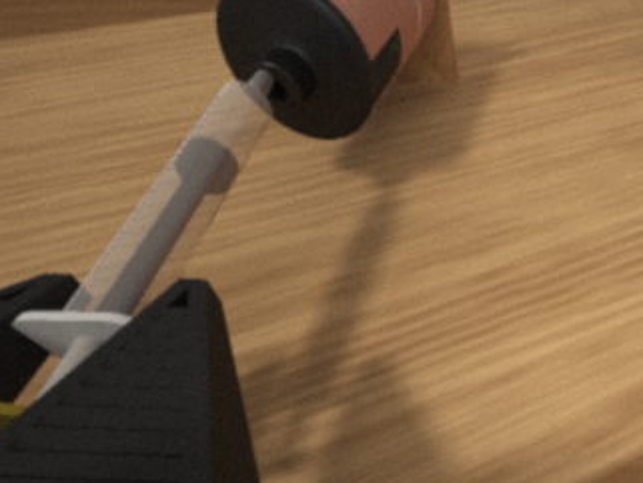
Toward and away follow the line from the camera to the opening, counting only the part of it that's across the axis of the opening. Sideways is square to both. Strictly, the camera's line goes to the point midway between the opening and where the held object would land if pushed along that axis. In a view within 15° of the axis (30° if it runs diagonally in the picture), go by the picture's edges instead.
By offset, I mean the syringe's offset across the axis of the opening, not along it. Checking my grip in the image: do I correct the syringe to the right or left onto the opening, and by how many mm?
Right, 3.0 mm
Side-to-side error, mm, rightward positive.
-3.0 mm
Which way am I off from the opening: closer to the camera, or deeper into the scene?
Closer to the camera.
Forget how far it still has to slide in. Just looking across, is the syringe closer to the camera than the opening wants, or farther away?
closer
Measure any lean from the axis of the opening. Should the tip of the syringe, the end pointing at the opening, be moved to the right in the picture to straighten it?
Yes
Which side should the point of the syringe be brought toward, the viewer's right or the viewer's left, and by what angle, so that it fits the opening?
The viewer's right, 6°
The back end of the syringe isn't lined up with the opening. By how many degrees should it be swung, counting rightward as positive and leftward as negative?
-6°
